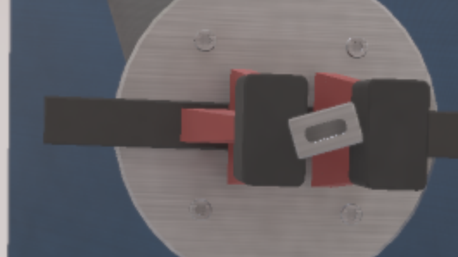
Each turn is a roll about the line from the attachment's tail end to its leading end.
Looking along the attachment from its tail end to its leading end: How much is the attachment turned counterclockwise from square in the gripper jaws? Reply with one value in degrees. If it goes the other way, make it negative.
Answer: -18
